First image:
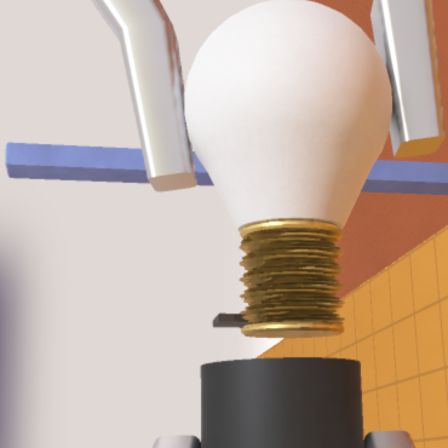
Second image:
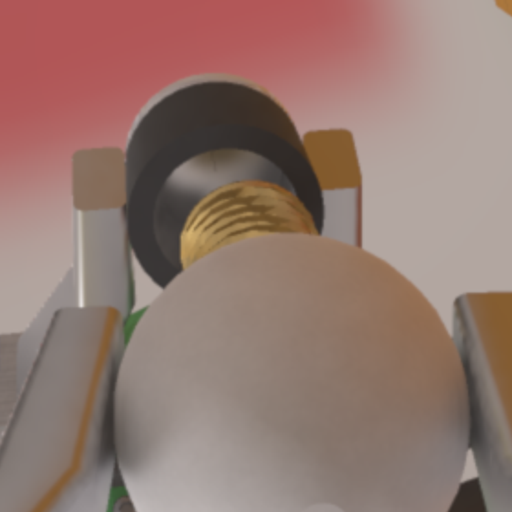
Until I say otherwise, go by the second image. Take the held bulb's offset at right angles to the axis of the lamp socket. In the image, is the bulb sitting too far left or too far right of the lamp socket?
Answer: Right
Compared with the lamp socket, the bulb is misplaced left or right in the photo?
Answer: Right
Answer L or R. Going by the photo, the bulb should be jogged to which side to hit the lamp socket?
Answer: L
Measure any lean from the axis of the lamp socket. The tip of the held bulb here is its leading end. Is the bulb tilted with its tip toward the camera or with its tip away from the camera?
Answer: It's tilted 2° with its tip toward the camera.
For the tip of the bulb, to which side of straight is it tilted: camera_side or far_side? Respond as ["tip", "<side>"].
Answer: ["tip", "camera_side"]
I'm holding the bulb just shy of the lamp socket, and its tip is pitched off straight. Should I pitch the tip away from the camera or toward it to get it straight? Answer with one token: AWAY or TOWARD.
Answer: AWAY
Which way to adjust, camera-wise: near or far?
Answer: Near.
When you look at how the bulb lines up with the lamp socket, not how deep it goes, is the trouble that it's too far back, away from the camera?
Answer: Yes
